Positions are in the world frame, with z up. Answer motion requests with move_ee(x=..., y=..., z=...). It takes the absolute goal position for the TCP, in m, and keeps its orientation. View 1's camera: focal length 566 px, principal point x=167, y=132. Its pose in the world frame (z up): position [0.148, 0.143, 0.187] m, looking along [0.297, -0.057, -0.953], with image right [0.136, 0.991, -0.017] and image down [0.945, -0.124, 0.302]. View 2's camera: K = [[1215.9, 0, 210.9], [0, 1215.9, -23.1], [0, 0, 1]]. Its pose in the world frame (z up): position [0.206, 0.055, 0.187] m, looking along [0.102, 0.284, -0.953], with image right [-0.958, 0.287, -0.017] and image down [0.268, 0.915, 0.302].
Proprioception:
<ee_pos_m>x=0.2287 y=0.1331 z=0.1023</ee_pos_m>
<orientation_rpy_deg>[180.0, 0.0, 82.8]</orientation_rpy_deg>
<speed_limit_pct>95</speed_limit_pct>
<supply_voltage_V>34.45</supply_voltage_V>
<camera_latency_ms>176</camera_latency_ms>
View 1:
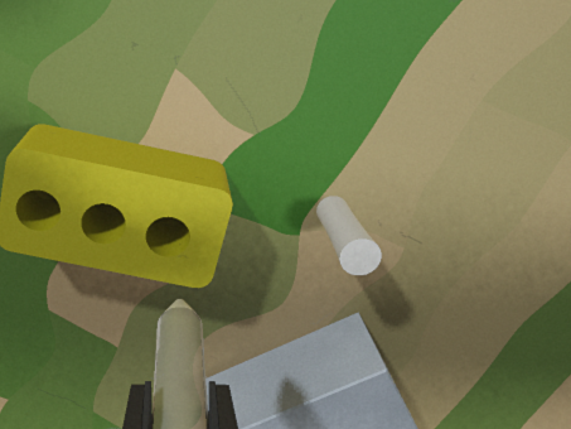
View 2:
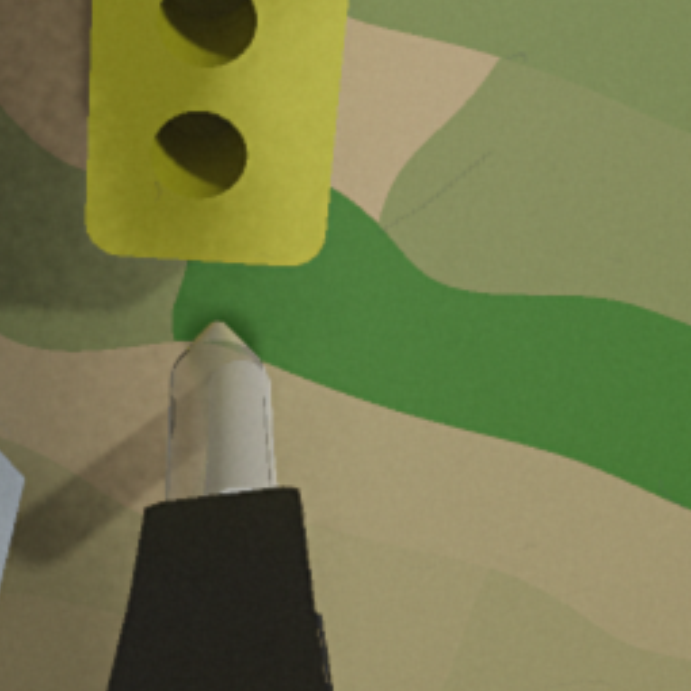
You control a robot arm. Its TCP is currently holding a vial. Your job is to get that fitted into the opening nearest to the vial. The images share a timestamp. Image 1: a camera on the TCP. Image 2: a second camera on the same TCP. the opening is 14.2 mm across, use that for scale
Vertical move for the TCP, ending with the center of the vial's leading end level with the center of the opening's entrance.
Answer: move_ee(x=0.2287, y=0.1331, z=0.0627)
